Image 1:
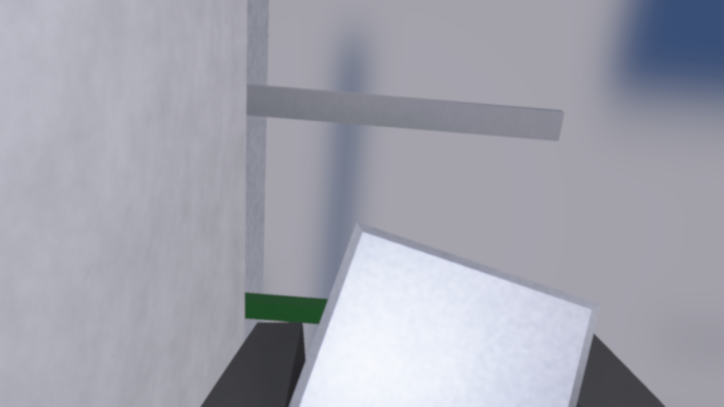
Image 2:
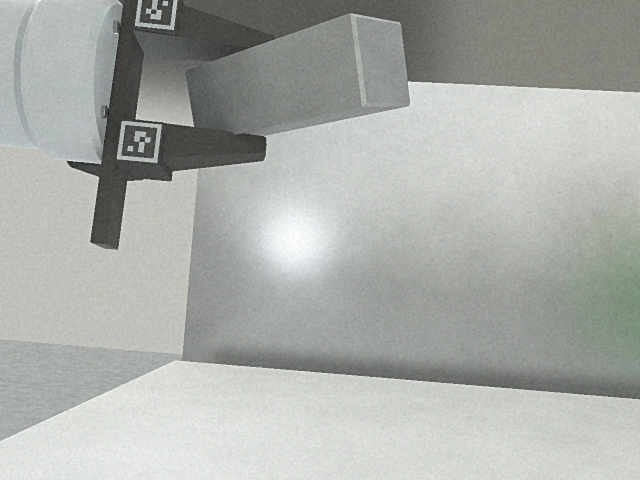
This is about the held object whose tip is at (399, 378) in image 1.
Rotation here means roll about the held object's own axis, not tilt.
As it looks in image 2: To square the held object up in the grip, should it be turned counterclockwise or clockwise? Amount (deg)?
19 degrees clockwise

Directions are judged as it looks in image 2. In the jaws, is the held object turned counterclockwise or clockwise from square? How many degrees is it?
19 degrees counterclockwise

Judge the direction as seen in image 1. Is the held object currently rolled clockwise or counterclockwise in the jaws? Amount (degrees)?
19 degrees clockwise

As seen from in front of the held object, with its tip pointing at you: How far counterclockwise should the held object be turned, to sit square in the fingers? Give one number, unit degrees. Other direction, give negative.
-19
